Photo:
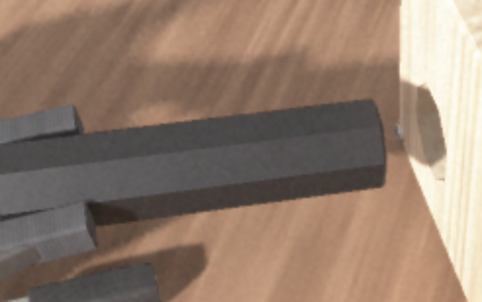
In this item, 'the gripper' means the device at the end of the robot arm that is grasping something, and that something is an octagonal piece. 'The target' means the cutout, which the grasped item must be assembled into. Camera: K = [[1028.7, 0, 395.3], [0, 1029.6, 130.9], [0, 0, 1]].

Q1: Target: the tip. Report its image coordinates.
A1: [378, 142]
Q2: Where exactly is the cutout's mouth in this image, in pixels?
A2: [430, 132]
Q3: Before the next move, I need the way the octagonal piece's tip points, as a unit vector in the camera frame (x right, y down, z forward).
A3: [0.98, -0.12, 0.18]
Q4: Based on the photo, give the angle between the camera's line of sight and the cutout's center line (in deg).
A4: 76 degrees
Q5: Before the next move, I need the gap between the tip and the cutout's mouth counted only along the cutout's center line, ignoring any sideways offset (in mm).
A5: 18.8 mm
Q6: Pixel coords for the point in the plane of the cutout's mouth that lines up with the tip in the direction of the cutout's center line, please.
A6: [434, 131]
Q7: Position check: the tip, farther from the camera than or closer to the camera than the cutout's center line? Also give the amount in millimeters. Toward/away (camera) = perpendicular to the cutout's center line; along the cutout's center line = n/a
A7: Hard to tell from this view: probably between 7.0 mm closer and 5.0 mm farther. I'd look again from closer, or from another side.
